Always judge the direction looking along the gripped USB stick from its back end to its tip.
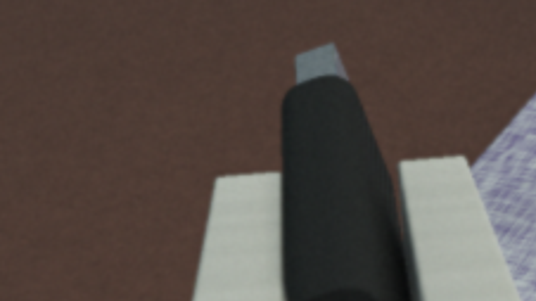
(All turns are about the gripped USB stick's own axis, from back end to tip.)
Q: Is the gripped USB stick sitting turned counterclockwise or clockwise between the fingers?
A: Counterclockwise
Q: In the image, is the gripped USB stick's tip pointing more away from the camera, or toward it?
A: Away
